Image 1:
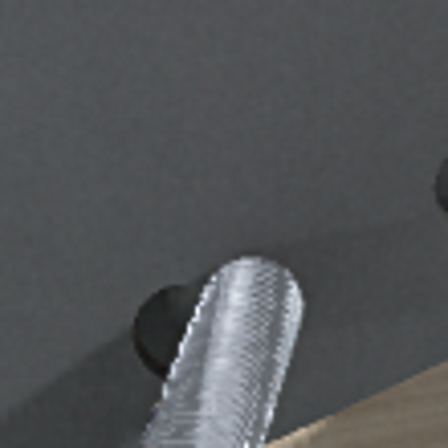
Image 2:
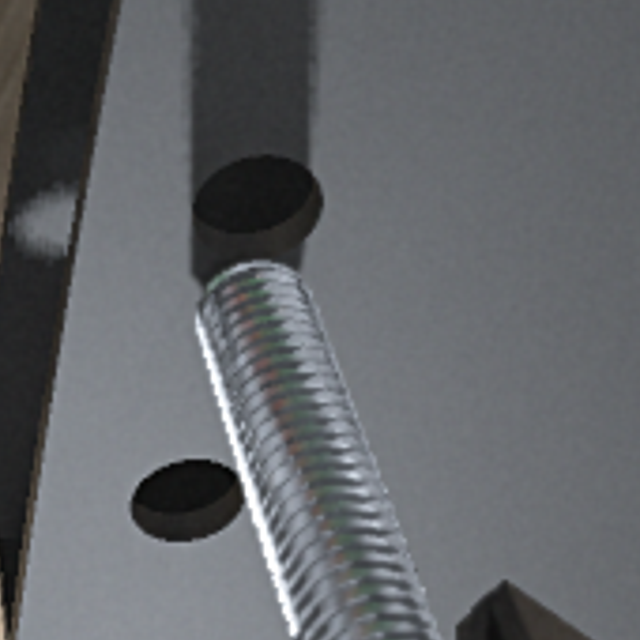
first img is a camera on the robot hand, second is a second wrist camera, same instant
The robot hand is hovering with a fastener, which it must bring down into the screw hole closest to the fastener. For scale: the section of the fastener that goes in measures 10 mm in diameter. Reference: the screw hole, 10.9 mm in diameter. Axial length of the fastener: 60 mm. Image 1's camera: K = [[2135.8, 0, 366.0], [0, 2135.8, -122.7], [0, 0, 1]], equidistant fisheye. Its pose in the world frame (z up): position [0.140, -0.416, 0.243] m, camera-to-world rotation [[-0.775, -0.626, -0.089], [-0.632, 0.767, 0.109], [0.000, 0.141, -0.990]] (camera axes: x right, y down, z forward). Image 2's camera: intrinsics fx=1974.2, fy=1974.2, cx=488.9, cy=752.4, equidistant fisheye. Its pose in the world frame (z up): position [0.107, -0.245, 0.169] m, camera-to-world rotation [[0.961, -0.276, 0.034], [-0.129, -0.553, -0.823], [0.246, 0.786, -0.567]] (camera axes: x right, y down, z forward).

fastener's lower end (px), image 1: [254, 302]
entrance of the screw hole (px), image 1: [186, 335]
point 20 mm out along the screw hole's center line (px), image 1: [169, 410]
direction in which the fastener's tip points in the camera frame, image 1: [0.08, -0.17, 0.98]
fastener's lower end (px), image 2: [252, 305]
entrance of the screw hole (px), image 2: [257, 209]
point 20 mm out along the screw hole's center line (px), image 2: [302, 369]
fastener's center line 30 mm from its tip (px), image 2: [333, 542]
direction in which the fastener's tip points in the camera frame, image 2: [-0.28, -0.73, 0.62]
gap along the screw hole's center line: 2.4 mm
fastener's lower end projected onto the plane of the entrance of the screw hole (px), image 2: [247, 287]
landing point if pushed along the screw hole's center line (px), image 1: [255, 294]
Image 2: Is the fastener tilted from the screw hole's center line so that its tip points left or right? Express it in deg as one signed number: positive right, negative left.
-3
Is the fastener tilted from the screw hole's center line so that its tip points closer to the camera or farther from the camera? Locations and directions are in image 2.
farther
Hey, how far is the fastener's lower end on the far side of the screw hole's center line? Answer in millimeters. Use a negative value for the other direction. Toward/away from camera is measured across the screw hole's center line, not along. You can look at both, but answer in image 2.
7.9
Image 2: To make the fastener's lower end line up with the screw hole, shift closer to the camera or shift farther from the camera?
closer
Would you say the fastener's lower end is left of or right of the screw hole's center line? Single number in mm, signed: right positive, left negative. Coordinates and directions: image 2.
-2.5
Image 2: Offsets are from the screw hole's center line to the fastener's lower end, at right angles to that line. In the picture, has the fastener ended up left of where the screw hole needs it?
Yes
